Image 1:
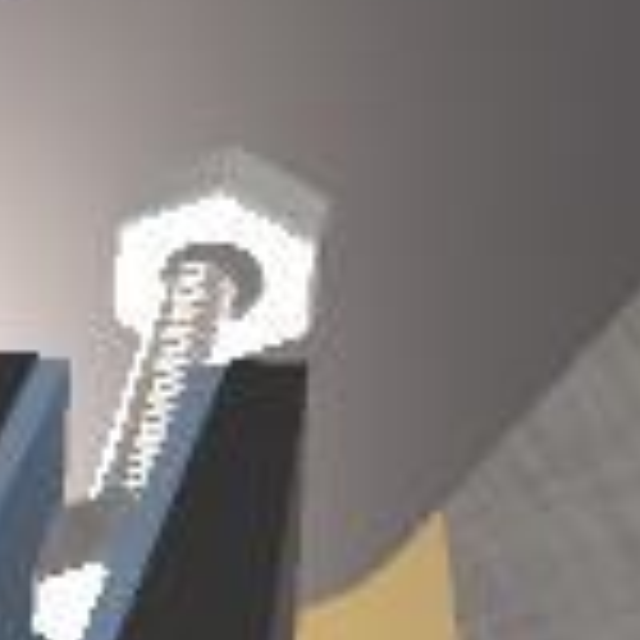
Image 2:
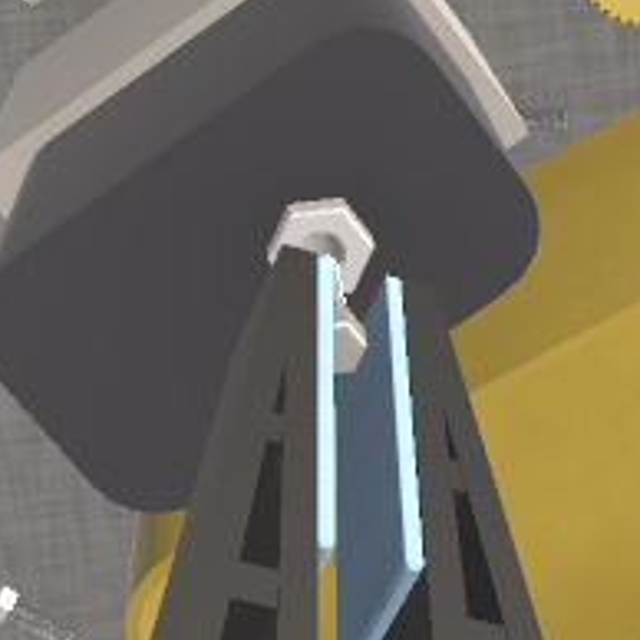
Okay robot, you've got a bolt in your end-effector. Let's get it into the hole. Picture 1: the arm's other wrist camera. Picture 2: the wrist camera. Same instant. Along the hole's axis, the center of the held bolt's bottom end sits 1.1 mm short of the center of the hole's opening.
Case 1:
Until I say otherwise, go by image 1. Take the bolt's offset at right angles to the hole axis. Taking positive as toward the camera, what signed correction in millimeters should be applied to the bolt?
-0.9 mm
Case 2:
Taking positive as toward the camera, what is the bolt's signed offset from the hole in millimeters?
+0.9 mm
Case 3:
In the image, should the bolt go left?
No
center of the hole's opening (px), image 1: (213, 282)
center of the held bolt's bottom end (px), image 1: (199, 284)
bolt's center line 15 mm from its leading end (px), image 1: (115, 541)
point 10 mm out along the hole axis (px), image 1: (161, 445)
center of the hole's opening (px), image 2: (321, 255)
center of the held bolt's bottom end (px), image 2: (322, 268)
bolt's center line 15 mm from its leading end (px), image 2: (332, 333)
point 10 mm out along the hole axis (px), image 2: (327, 295)
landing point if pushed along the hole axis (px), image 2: (321, 263)
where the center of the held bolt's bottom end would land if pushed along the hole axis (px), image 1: (205, 267)
